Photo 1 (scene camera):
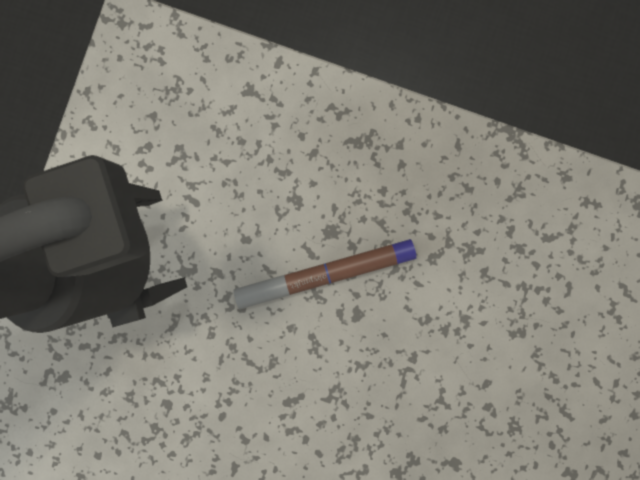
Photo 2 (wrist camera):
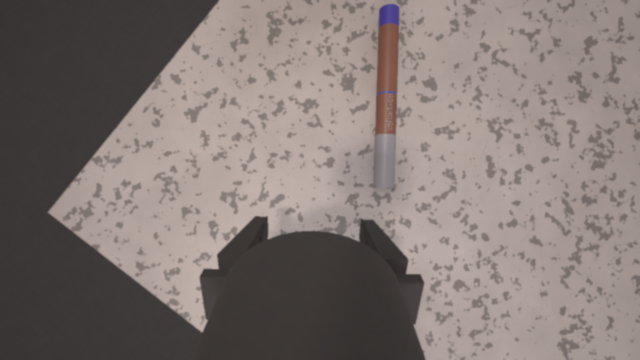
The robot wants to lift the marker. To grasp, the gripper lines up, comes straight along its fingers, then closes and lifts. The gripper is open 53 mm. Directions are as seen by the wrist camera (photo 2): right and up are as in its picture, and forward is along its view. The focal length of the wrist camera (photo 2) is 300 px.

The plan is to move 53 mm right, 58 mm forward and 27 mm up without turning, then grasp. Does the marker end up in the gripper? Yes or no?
Yes

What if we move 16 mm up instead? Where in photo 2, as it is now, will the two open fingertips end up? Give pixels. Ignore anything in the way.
[268, 198] and [359, 200]

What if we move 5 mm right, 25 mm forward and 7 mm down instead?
[282, 229] and [362, 232]

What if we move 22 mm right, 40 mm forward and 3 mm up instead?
[309, 213] and [383, 215]

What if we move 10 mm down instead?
[268, 242] and [359, 245]

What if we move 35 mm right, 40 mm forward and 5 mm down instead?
[326, 223] and [400, 225]

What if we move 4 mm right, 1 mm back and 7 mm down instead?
[274, 237] and [366, 240]

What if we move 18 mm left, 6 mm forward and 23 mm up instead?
[239, 185] and [327, 187]
